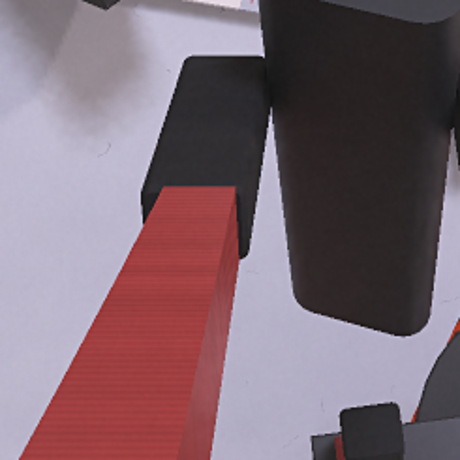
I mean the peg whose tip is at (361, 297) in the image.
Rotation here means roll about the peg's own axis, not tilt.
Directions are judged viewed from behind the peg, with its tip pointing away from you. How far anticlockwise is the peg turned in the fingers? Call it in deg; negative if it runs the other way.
-17
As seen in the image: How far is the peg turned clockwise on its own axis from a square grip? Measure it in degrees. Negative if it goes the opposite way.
17
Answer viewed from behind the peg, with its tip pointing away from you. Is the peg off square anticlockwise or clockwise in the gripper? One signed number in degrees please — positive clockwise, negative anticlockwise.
17
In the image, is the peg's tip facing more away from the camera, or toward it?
Away
